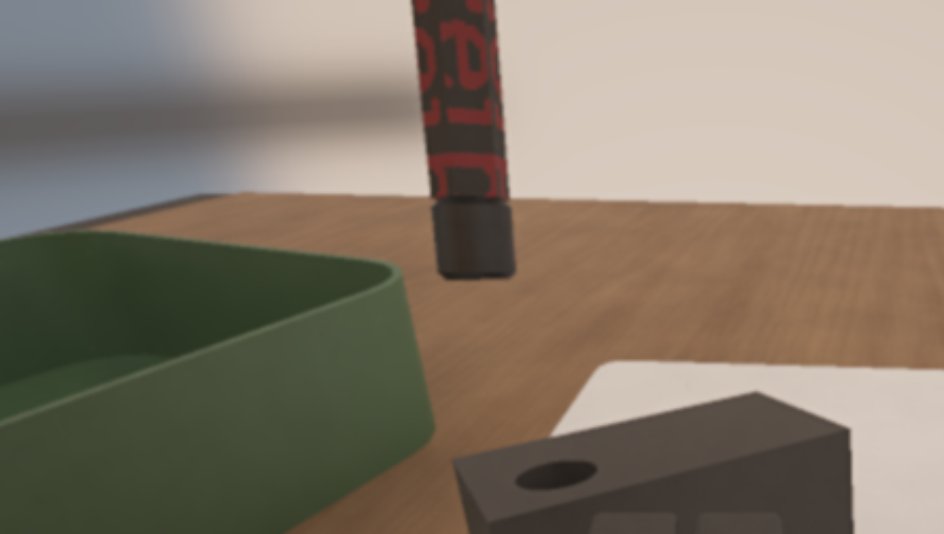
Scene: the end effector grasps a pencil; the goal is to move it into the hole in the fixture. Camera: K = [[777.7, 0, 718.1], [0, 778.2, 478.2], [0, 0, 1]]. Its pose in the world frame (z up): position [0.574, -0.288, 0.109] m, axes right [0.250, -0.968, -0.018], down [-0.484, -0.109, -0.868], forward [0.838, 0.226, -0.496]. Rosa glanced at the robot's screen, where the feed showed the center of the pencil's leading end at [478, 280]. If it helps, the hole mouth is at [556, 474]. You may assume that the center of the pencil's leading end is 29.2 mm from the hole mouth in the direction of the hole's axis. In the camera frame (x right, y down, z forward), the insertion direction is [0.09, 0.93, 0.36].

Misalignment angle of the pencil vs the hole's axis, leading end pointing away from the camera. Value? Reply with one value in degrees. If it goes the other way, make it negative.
-6
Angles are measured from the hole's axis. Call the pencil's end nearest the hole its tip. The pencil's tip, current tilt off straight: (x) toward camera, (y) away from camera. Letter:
x
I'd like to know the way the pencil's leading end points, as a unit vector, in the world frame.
[-0.26, -0.06, -0.96]
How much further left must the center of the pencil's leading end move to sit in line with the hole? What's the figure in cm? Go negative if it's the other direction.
-0.56
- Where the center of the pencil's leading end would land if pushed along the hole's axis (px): [518, 481]
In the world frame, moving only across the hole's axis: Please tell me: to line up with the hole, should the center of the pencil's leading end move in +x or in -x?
+x
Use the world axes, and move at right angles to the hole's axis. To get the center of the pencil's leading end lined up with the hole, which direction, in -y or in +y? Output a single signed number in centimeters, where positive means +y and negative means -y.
-0.48
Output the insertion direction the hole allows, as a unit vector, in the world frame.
[-0.12, -0.11, -0.99]
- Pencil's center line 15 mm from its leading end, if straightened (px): [454, 159]
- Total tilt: 8°
